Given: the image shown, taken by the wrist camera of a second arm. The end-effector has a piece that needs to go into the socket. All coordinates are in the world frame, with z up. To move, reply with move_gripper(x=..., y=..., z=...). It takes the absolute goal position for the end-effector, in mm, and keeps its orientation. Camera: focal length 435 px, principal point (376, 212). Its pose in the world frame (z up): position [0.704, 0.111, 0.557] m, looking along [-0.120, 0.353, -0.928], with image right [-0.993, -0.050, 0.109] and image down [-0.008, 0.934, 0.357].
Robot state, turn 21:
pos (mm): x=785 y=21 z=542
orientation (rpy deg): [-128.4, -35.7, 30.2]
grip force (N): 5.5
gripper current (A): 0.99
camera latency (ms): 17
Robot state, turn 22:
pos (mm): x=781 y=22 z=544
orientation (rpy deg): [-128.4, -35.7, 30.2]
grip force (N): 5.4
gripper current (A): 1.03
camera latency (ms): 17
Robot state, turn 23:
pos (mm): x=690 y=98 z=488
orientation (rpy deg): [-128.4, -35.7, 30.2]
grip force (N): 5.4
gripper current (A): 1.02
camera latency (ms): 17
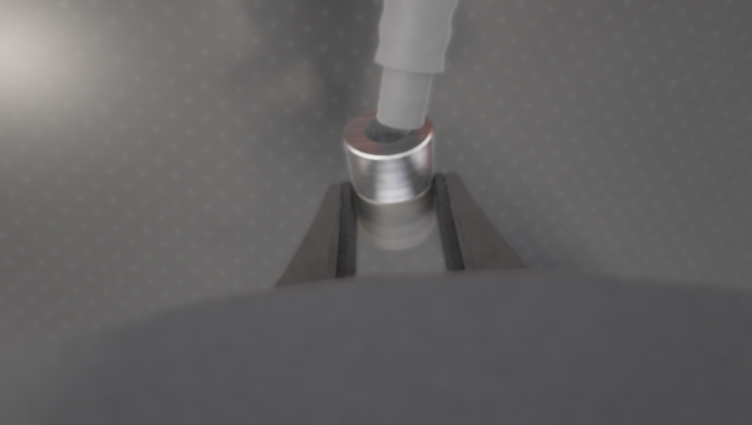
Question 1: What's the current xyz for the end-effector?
x=690 y=98 z=488
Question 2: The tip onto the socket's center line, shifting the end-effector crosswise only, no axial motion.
move_gripper(x=692, y=97, z=486)
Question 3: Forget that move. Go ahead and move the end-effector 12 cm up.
move_gripper(x=690, y=98, z=608)
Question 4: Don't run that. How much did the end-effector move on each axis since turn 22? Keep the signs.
x=-91 y=76 z=-56
